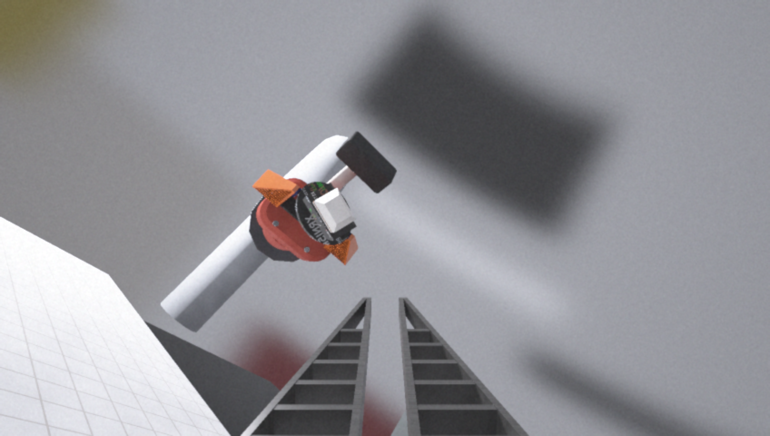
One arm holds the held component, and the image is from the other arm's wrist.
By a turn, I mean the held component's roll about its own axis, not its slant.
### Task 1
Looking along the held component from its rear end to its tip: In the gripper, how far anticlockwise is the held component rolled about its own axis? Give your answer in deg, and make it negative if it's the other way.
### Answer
18

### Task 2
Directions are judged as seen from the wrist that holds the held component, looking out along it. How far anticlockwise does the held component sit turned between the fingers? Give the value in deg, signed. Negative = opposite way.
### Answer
18

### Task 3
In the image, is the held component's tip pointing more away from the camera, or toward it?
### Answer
Toward

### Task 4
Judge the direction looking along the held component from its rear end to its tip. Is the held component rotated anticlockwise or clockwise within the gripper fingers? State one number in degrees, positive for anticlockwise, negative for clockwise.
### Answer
18
